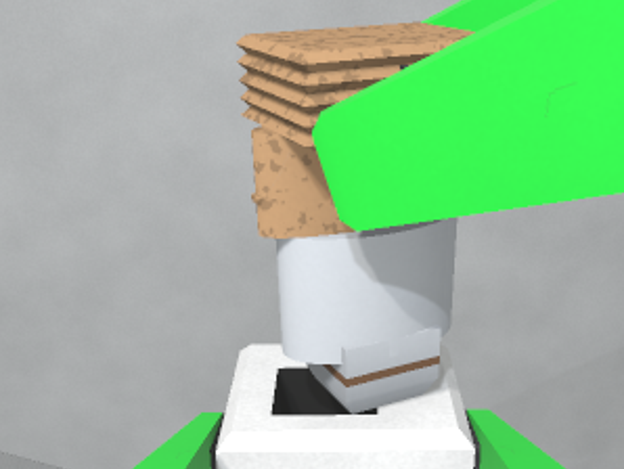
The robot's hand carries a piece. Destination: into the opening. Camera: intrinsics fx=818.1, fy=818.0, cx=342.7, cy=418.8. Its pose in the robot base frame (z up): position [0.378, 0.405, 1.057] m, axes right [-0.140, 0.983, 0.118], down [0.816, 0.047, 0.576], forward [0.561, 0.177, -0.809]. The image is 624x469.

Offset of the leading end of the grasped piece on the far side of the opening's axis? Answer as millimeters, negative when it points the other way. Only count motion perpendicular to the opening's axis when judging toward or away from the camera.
0.1

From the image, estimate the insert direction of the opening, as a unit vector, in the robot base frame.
[0.99, 0.14, 0.10]

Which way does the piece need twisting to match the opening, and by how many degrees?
Clockwise, 26°

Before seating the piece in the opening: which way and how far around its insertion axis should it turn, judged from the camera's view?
clockwise 26°

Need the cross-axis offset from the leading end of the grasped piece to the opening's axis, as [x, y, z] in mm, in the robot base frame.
[1.1, -7.3, -0.7]

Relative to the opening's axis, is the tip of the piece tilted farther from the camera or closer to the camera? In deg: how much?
1° farther

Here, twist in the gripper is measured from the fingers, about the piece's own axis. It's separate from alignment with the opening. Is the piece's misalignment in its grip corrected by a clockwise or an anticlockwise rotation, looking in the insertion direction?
Clockwise

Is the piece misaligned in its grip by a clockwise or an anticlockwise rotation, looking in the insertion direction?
Anticlockwise

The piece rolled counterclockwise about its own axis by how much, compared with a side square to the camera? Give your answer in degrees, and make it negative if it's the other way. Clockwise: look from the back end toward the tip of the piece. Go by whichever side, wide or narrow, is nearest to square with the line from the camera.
28
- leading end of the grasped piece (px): (368, 387)
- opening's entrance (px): (325, 390)
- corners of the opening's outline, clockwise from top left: (277, 368), (374, 366), (378, 414), (270, 415)
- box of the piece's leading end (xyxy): [317, 363, 421, 414]
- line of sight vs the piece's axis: 61°
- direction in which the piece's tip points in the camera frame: [0.01, 0.85, 0.52]

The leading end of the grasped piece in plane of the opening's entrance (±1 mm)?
yes
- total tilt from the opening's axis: 1°
